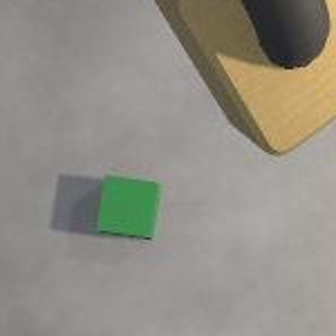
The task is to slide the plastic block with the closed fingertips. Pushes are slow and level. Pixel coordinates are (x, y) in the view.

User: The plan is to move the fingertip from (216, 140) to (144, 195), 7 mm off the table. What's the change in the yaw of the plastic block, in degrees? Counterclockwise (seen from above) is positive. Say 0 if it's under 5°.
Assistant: 0
